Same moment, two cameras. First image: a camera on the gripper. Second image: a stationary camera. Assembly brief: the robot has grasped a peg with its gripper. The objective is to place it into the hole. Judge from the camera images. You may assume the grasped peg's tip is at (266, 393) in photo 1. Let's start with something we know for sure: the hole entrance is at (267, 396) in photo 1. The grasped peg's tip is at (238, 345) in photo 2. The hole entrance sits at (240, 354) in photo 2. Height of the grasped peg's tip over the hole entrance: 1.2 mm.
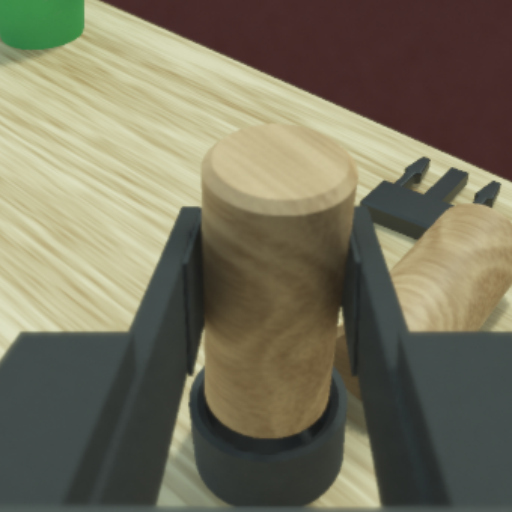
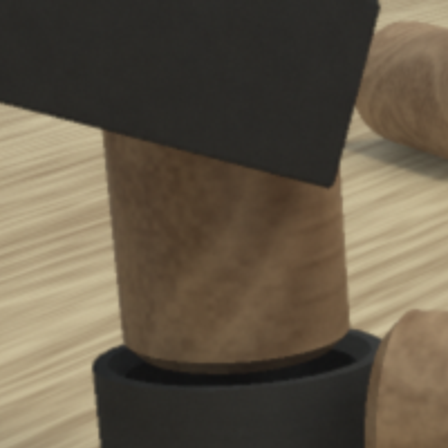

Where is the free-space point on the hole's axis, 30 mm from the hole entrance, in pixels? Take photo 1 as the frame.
(265, 305)

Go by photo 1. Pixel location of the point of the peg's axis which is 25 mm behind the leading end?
(271, 319)

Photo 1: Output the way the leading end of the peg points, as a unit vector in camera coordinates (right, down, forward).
[-0.04, 0.75, 0.65]

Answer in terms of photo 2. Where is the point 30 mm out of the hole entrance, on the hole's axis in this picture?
(221, 124)

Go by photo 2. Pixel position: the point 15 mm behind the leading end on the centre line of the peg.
(229, 232)

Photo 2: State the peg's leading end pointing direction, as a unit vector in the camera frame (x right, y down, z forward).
[0.03, 0.92, 0.40]

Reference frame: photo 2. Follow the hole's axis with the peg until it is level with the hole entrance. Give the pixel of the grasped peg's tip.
(238, 354)

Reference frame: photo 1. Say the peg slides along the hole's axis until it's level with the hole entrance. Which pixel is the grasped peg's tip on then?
(266, 397)

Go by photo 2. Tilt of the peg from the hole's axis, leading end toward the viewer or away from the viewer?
Away

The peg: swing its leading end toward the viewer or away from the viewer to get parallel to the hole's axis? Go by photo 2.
Toward

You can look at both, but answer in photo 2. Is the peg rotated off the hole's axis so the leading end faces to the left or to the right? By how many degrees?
0°

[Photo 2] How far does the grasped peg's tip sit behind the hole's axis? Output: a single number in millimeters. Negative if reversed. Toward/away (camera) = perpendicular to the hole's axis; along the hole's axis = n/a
0.2
